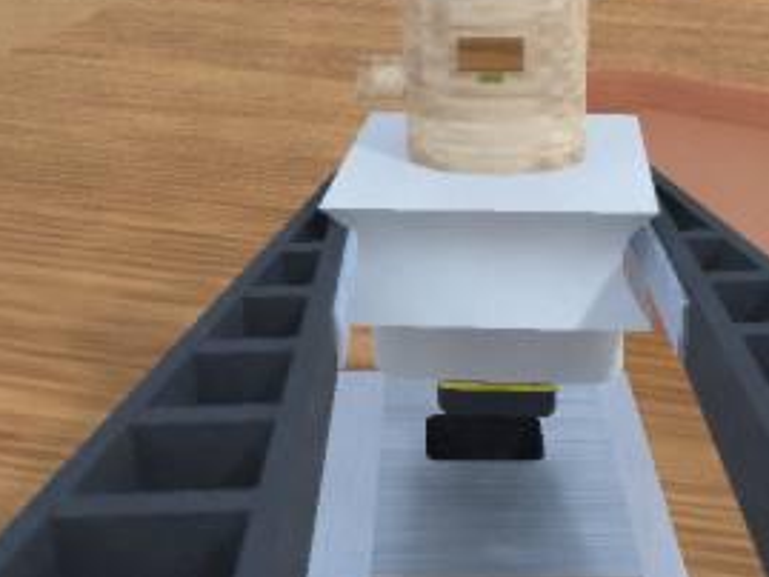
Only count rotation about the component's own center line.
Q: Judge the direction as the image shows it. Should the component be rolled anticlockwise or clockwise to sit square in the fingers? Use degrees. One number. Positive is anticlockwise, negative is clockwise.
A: +6
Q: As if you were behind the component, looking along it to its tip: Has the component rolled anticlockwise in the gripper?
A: no
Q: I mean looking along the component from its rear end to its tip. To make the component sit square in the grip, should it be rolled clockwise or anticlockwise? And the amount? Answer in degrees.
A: anticlockwise, 6°
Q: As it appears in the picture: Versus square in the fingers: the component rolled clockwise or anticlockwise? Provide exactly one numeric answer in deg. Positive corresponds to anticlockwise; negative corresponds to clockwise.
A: -6
